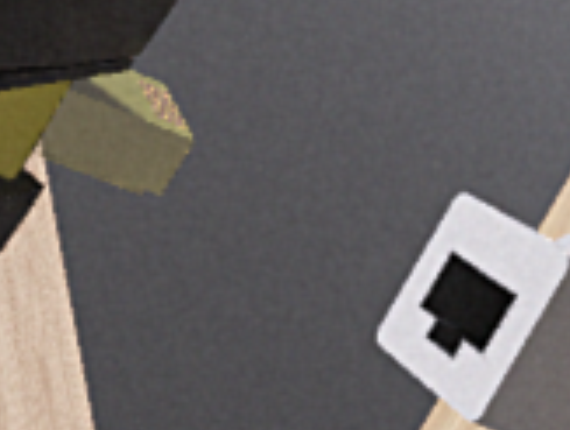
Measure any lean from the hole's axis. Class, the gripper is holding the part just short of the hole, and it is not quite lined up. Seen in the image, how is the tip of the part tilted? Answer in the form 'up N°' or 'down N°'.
up 5.0°

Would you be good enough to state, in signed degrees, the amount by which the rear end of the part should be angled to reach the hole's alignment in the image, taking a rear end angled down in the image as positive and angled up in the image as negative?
-5.0°

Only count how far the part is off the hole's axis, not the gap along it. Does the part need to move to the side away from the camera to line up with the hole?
No

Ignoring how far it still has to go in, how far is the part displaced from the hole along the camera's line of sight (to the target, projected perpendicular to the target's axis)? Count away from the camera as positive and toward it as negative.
+6 mm

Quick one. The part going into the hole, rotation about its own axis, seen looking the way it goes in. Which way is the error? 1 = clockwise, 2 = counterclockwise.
1
